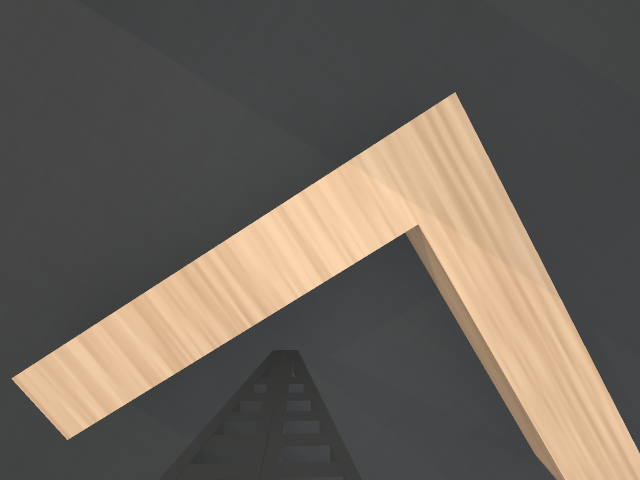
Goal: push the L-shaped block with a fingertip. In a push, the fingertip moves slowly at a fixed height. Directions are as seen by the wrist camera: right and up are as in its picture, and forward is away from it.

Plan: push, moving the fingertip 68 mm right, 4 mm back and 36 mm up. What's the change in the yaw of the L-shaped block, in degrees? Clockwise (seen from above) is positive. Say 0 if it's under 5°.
0

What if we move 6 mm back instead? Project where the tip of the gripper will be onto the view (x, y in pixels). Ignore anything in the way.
(283, 363)

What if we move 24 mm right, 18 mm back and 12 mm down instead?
(365, 427)
